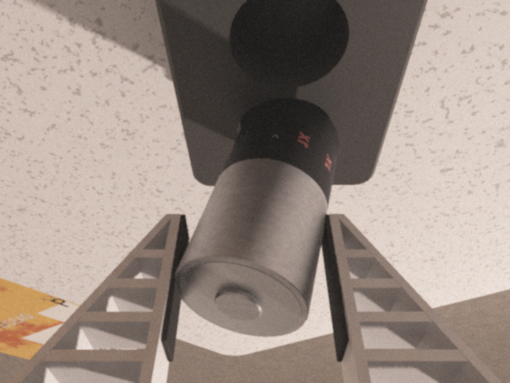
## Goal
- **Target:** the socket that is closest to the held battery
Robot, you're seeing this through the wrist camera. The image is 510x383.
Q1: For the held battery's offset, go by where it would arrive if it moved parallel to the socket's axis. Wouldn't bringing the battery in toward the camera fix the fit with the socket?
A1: No
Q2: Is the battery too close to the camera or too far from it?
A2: Too close
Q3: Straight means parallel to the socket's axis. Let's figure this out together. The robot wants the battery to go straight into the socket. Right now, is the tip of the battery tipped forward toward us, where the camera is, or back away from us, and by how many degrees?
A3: Back away from us, 10 degrees.
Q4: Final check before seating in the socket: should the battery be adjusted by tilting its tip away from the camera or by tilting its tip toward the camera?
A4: It should be adjusted by tilting its tip 10° toward the camera.
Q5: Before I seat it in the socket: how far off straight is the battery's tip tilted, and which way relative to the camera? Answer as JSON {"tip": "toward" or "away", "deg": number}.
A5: {"tip": "away", "deg": 10}
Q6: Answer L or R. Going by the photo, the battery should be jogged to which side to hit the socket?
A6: L
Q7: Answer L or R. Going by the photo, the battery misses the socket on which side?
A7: R
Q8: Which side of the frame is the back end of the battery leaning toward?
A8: Left
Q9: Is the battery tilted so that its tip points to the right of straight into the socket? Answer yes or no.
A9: yes
